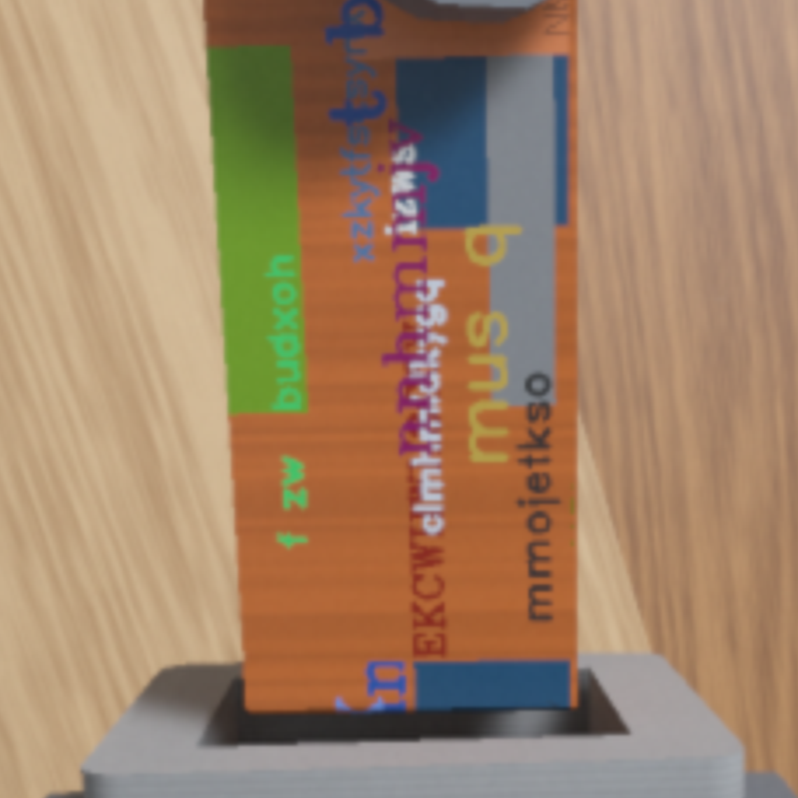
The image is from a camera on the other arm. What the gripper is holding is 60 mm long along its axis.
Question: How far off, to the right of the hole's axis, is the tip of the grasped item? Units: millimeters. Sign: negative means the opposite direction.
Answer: 1

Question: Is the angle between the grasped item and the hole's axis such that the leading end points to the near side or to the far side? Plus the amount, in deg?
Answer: 0.0 degrees

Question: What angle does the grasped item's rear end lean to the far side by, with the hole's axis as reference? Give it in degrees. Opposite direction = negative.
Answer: 0.0

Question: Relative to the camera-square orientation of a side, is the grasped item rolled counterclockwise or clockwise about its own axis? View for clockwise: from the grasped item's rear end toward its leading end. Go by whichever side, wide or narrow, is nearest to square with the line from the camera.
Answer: Clockwise

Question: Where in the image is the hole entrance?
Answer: [413, 703]

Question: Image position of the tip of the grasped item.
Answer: [420, 687]

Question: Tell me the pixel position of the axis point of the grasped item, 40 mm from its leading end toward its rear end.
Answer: [402, 84]

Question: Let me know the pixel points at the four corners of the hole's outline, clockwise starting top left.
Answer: [234, 677], [589, 667], [632, 735], [194, 747]

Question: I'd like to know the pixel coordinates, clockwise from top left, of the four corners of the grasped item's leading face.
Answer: [286, 666], [571, 663], [578, 711], [246, 715]

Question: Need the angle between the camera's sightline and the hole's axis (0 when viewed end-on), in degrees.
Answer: 78.0 degrees

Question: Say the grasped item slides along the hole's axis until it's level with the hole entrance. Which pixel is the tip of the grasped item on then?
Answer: [421, 703]
